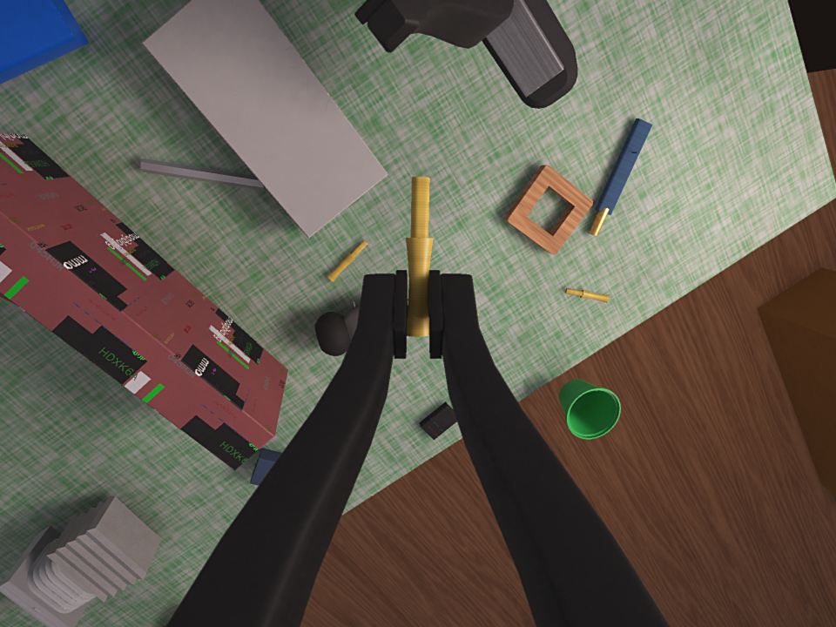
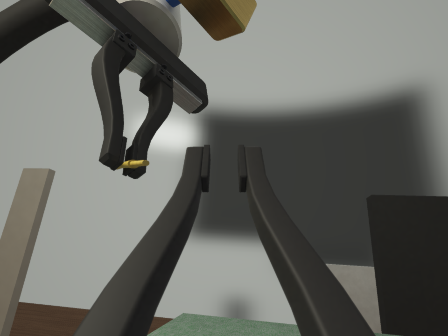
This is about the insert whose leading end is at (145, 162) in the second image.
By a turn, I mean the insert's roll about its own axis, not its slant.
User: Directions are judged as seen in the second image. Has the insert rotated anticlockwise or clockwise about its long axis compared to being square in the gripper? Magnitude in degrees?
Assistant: Anticlockwise, 18 degrees
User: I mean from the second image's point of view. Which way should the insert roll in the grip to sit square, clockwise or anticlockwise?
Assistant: Clockwise
